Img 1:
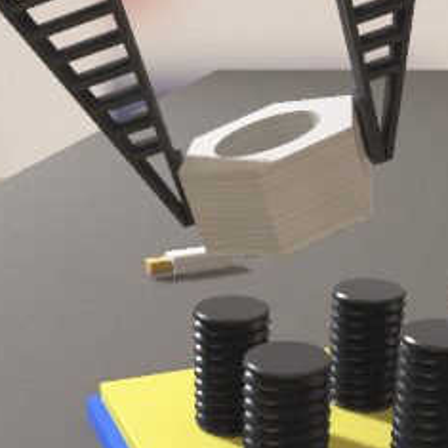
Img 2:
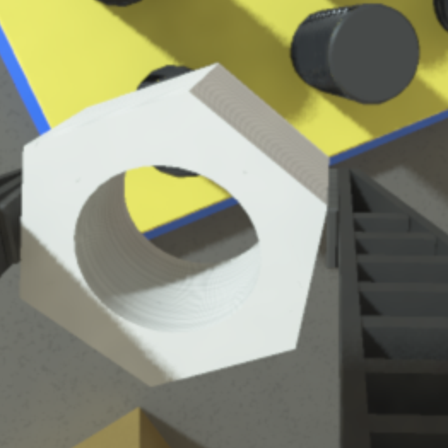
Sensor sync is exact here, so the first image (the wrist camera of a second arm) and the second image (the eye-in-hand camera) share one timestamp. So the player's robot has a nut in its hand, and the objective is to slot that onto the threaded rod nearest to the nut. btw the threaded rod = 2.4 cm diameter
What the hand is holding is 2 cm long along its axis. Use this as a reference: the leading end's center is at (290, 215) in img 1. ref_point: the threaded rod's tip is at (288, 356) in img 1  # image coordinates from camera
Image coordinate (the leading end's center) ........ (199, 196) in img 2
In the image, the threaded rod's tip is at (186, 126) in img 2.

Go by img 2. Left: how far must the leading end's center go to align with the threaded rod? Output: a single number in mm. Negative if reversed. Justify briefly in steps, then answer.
Leading end at (199, 196), threaded rod at (186, 126)
Gap along the axis ≈ 38.3 mm
Pushed straight on, it lands at (183, 153)
Its miss has a component of 4.2 px left
Scale that way ≈ 4.61 px/mm
Offset = 4.2 / 4.61 = 0.9 mm
=> -0.9
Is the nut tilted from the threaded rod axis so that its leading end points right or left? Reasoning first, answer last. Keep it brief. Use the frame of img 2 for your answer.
Leading end at (199, 196)
20 mm back along its center line: (168, 252)
If it were straight, that would be at (214, 233)
The difference has a component of 46.4 px left
At about 7.7 px/mm, that's 46.4 / 7.7 = 6.0 mm
Its rear end leans asin(6.0 / 20) = 17° that way, so its leading end points right
=> Right
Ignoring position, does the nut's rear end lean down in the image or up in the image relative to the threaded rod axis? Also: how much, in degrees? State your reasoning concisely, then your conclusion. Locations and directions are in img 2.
Leading end at (199, 196)
20 mm back along its center line: (168, 252)
If it were straight, that would be at (214, 233)
The difference has a component of 17.5 px down in the image
At about 7.13 px/mm, that's 17.5 / 7.13 = 2.5 mm
Its rear end leans asin(2.5 / 20) = 7° that way, so its leading end points up in the image
=> Down, 7°
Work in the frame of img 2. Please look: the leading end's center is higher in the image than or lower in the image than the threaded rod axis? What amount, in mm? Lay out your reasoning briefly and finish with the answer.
Leading end at (199, 196), threaded rod at (186, 126)
Gap along the axis ≈ 38.3 mm
Pushed straight on, it lands at (183, 153)
Its miss has a component of 26.9 px down in the image
Scale that way ≈ 4.46 px/mm
Offset = 26.9 / 4.46 = 6.0 mm
=> Lower, 6.0 mm
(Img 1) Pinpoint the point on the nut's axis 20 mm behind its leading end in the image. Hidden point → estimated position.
(266, 134)
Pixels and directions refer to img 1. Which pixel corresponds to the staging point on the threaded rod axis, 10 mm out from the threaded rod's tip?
(289, 320)
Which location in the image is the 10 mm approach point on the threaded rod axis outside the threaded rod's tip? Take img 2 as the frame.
(189, 133)
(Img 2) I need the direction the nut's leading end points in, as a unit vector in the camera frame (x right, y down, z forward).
[0.03, -0.36, 0.93]
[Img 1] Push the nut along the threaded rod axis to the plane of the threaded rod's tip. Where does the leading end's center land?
(286, 365)
